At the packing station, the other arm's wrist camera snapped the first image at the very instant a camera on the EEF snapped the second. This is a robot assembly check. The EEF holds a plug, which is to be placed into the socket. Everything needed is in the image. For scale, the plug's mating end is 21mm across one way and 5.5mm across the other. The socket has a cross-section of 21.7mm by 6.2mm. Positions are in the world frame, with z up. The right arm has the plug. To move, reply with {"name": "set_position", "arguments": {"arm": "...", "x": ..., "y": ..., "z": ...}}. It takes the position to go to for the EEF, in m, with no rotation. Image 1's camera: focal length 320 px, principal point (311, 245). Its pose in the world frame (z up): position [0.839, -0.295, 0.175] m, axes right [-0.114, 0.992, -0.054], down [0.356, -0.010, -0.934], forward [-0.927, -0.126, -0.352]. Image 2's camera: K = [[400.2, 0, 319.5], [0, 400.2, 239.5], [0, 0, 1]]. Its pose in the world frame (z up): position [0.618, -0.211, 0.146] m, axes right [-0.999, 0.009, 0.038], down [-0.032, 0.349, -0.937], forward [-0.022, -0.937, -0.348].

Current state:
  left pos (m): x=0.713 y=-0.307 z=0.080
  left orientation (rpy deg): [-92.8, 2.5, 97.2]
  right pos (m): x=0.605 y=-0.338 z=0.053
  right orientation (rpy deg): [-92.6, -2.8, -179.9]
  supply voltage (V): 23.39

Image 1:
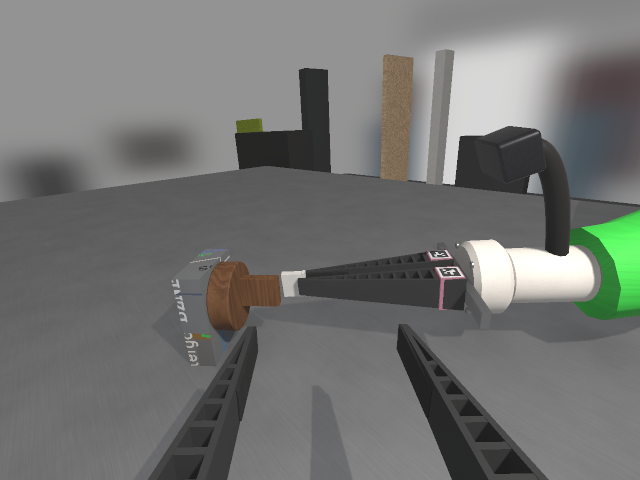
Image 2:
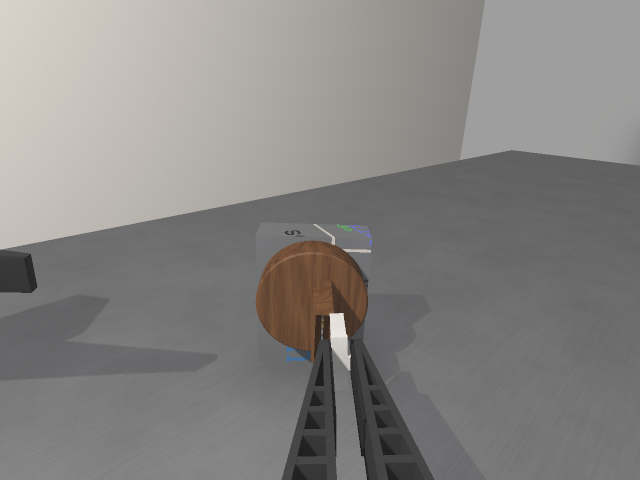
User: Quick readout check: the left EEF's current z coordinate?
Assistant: 0.080 m
